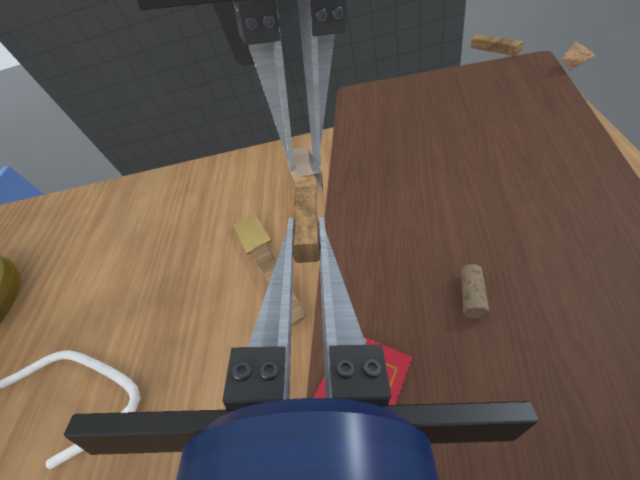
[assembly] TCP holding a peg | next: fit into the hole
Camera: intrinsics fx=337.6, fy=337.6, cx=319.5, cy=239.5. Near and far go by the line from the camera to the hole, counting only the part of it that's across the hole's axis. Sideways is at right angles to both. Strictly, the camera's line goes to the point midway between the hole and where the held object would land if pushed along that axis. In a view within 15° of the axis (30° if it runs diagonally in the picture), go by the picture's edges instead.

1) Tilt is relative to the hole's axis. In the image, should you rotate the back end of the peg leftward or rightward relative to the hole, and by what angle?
Rightward, 14°

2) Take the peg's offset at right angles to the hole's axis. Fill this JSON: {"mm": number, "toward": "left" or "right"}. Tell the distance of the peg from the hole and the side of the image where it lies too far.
{"mm": 3.6, "toward": "left"}

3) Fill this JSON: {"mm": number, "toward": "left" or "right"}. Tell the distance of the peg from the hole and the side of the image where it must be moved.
{"mm": 3.6, "toward": "right"}

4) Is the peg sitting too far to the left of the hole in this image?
Yes

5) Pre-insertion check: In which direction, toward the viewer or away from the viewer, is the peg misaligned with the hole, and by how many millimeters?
Toward the viewer, 9.7 mm

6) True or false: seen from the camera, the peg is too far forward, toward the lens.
True

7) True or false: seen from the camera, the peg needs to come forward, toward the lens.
False
